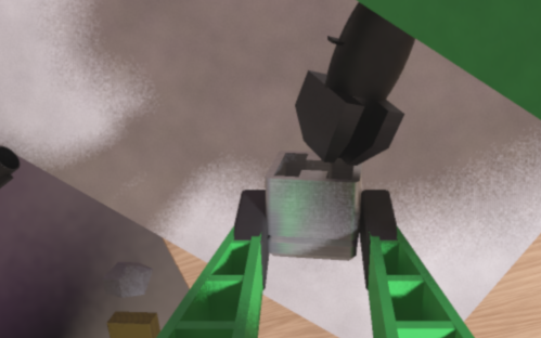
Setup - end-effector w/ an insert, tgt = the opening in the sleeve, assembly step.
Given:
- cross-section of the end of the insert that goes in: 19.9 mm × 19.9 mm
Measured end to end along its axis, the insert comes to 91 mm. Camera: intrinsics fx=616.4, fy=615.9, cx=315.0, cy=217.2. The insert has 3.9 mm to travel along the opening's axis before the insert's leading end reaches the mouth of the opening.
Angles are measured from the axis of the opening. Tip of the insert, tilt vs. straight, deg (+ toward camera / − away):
-4.2°

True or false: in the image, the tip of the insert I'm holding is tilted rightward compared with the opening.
False

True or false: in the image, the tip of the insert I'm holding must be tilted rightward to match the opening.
True

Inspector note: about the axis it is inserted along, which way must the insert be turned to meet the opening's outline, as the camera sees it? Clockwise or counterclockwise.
clockwise
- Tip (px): (330, 153)
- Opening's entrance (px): (316, 165)
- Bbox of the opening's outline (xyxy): [273, 152, 355, 179]
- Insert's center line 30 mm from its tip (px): (373, 51)
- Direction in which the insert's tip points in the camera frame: [-0.36, 0.82, 0.44]
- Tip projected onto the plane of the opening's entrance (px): (329, 166)
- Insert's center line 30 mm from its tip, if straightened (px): (332, 41)
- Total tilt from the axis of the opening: 20.8 degrees
